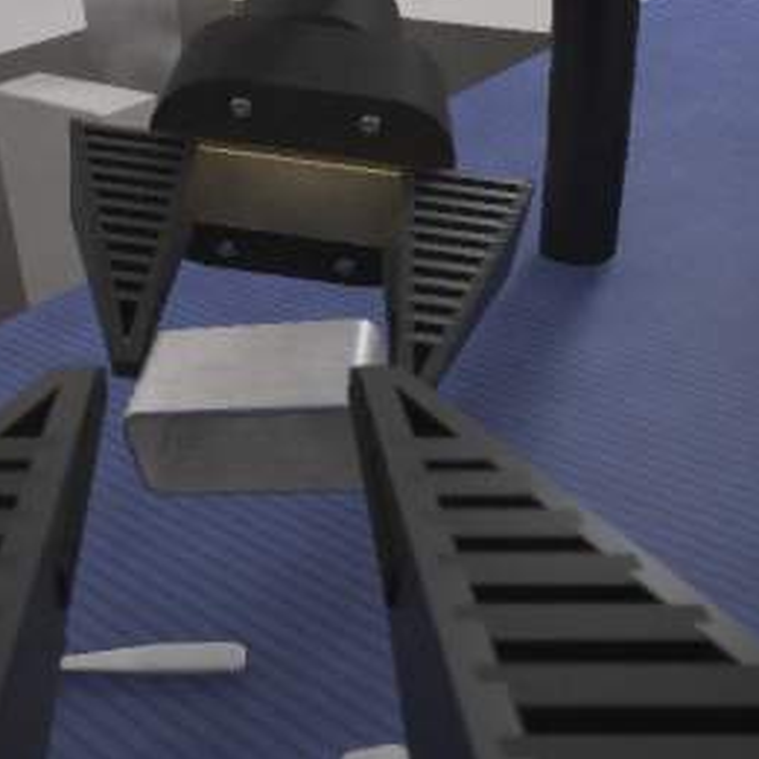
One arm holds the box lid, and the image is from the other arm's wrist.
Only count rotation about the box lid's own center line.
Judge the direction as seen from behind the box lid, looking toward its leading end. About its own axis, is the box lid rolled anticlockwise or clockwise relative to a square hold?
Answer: clockwise

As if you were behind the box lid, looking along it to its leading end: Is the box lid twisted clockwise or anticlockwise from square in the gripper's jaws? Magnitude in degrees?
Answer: clockwise, 17 deg
